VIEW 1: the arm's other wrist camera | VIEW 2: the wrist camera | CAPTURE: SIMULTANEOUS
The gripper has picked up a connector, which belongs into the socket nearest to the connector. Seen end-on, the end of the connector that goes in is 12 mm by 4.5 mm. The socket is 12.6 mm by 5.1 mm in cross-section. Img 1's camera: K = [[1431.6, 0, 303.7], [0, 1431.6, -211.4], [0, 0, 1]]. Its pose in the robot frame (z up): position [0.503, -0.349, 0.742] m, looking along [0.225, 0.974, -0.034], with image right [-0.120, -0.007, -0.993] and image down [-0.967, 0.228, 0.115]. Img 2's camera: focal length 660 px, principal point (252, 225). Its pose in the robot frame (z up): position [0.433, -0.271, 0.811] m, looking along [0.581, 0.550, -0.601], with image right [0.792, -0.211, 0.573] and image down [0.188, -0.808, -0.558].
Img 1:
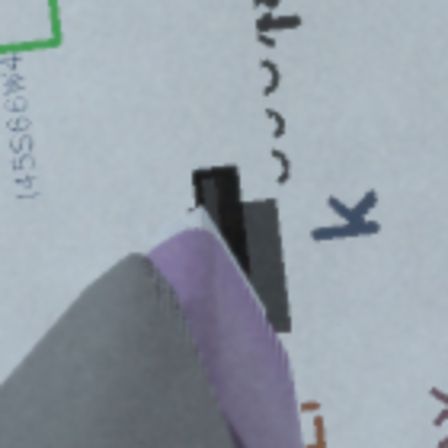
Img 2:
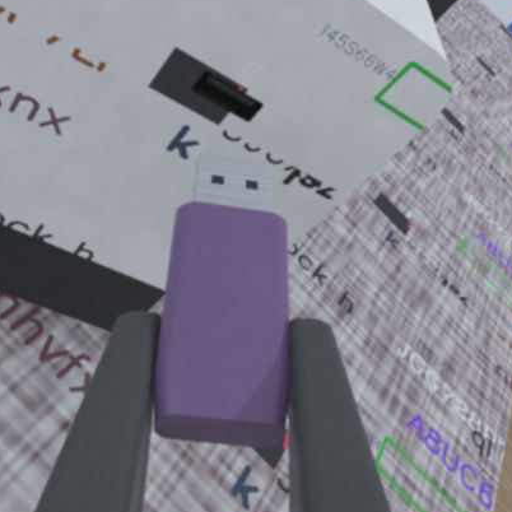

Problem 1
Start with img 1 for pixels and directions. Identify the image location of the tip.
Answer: (213, 269)
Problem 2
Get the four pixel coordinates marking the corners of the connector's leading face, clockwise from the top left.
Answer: (161, 228), (202, 204), (265, 309), (225, 334)
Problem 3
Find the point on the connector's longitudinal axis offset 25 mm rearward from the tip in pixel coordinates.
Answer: (217, 382)
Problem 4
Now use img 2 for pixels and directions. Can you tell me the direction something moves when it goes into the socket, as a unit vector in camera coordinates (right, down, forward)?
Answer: [0.01, -0.73, 0.69]
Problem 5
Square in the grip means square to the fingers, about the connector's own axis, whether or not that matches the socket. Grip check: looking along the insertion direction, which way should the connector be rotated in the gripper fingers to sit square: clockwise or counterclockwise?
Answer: Counterclockwise
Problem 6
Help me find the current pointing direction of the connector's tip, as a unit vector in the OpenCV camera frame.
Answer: [0.02, -0.75, 0.66]
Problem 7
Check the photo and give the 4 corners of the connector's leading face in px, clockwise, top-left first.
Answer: (198, 150), (273, 162), (267, 181), (195, 171)
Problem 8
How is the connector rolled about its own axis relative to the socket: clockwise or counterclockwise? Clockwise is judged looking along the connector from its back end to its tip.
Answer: counterclockwise
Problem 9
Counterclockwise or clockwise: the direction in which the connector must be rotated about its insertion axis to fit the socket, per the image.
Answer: clockwise
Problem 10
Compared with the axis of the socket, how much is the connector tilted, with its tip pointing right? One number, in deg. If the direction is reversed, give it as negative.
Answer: 0.4
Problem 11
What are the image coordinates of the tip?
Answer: (233, 166)
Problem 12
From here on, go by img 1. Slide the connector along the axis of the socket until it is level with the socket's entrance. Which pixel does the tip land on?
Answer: (217, 208)
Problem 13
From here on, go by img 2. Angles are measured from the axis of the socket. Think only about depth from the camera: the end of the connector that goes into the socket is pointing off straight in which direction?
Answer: Toward the camera
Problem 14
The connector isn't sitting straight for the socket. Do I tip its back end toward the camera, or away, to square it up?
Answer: Toward
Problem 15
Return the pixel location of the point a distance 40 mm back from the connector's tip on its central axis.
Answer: (221, 396)
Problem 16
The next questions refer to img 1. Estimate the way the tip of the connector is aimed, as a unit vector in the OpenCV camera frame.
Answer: [-0.07, -0.02, 1.00]
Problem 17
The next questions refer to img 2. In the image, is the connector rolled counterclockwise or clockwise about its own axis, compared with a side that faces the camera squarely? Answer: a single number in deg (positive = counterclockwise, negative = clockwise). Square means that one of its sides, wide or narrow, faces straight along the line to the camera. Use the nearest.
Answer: -7.5
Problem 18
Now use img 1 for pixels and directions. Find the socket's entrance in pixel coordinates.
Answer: (221, 223)
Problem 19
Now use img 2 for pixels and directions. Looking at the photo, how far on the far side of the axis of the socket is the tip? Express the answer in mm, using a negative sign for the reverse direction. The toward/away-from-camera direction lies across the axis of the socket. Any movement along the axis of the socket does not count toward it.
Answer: 0.8
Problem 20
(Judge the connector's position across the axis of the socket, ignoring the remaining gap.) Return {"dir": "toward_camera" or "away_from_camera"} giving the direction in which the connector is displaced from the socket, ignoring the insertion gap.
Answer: {"dir": "away_from_camera"}
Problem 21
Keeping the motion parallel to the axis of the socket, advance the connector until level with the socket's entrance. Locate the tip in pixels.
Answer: (236, 101)
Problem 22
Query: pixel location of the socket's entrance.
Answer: (227, 97)
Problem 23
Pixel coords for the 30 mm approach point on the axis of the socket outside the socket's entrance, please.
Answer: (220, 218)
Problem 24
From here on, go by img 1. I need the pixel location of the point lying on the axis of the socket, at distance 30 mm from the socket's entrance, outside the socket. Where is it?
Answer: (214, 341)
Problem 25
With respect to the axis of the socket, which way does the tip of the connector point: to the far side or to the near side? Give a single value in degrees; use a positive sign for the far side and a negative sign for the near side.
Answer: 1.2
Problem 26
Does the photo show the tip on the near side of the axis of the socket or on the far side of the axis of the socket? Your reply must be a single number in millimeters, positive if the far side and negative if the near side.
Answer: -1.7
